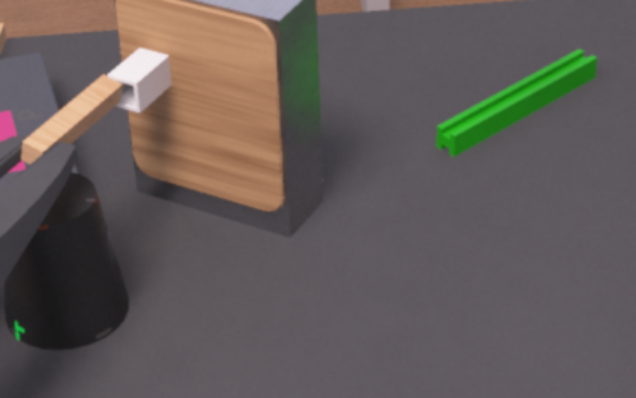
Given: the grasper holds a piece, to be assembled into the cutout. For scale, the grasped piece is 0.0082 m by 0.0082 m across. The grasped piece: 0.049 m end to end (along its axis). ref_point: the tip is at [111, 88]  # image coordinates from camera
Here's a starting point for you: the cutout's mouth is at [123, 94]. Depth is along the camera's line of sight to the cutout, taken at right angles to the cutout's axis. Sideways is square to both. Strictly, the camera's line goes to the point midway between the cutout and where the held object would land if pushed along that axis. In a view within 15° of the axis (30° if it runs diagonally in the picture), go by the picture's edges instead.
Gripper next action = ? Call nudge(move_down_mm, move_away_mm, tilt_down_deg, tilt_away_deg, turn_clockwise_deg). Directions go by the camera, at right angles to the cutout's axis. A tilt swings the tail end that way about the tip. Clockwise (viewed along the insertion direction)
nudge(4.4, -2.6, 0, 0, -14)
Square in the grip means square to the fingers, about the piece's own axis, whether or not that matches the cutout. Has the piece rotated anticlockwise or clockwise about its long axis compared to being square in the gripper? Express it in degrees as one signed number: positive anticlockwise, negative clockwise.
-22
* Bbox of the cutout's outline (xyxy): [111, 80, 135, 107]
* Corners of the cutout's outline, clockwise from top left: [111, 80], [133, 85], [135, 107], [114, 102]
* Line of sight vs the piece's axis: 48°
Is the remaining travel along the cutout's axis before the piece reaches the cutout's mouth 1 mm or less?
Yes
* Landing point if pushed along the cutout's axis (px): [112, 87]
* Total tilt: 0°
